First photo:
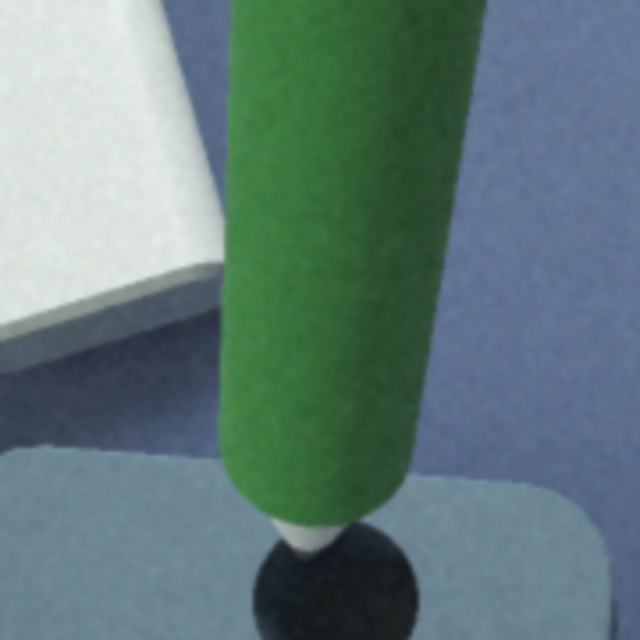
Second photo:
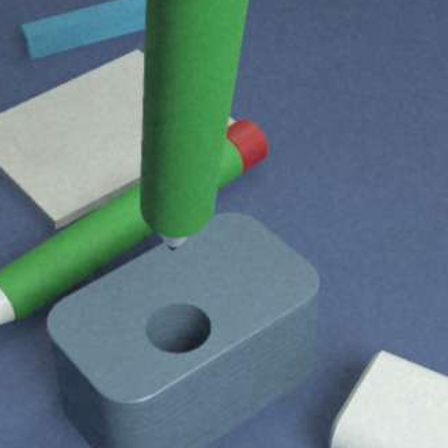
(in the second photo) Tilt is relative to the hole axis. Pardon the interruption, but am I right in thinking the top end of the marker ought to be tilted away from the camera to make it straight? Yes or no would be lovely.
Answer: Yes

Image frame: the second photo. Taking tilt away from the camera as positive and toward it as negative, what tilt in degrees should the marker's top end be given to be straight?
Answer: +20°

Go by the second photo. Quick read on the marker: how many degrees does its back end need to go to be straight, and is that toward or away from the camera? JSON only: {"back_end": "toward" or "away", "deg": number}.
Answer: {"back_end": "away", "deg": 20}

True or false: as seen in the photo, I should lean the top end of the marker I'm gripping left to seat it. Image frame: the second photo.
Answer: True

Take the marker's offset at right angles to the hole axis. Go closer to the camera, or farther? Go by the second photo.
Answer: Farther.
